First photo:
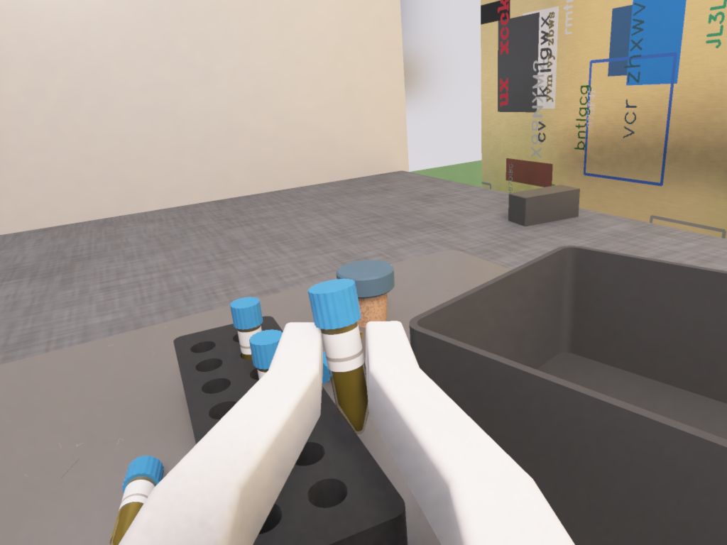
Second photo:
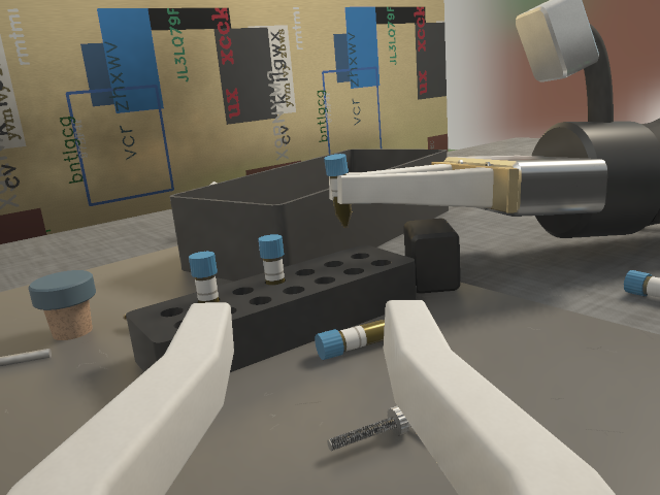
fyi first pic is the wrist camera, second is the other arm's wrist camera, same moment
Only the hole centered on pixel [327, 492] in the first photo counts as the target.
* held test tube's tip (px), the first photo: (359, 431)
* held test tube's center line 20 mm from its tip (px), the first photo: (346, 362)
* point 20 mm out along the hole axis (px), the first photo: (319, 429)
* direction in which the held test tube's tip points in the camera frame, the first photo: [0.17, 0.95, 0.25]
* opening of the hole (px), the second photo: (360, 256)
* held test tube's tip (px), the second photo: (345, 227)
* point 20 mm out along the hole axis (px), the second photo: (357, 220)
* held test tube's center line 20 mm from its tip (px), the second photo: (340, 193)
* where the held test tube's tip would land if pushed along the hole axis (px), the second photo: (347, 252)
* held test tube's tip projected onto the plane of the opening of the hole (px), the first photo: (364, 477)
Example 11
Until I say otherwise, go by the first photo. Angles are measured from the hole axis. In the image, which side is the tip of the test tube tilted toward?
Right
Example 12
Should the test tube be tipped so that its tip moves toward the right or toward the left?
Its tip should move toward the left.
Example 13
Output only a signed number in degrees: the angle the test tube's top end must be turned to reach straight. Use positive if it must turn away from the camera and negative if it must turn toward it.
-6
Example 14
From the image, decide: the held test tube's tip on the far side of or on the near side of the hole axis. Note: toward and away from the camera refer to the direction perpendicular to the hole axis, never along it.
far side
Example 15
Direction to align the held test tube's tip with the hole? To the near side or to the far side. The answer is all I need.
near side
